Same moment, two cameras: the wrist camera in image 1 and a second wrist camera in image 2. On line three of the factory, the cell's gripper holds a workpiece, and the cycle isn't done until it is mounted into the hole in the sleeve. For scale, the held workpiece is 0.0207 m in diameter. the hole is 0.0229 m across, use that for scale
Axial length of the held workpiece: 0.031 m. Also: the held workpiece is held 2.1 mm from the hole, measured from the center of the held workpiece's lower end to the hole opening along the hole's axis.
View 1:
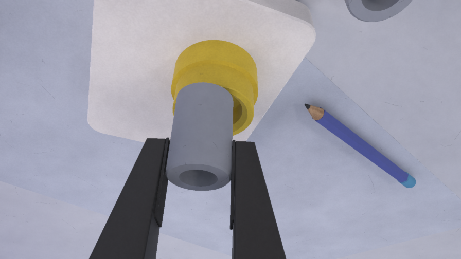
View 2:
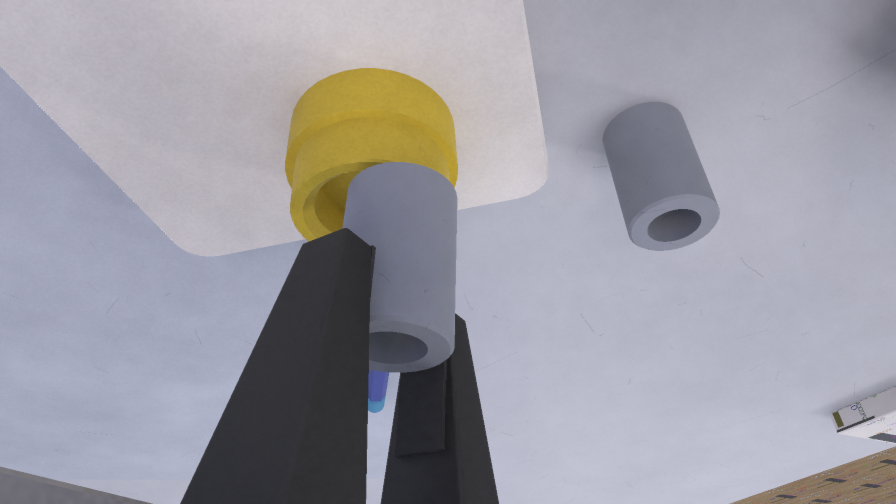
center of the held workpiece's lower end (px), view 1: (205, 101)
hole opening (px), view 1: (213, 114)
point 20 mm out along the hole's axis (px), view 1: (210, 156)
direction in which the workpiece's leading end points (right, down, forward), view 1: [0.02, -0.83, 0.56]
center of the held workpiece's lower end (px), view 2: (402, 198)
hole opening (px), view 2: (371, 216)
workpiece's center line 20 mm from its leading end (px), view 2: (395, 290)
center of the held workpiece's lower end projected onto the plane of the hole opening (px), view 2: (402, 190)
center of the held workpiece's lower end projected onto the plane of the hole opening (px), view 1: (205, 97)
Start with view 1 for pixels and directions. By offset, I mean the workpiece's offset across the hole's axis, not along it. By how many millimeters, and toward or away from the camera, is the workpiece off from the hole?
9.4 mm toward the camera.
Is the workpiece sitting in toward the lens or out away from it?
in
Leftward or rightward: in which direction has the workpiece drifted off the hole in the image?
Leftward
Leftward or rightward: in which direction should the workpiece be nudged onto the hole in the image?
Rightward
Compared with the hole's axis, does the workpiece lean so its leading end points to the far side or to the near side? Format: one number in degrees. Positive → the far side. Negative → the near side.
-4.9
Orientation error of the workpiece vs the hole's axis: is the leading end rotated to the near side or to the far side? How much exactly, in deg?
4.9 degrees to the near side
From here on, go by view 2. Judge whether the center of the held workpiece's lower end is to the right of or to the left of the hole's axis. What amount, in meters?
0.0060 m right
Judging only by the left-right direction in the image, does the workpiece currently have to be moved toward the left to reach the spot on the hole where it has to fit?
Yes
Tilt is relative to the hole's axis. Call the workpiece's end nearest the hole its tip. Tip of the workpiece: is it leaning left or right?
Right.
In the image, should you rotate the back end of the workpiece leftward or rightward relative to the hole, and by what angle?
Rightward, 4.1°
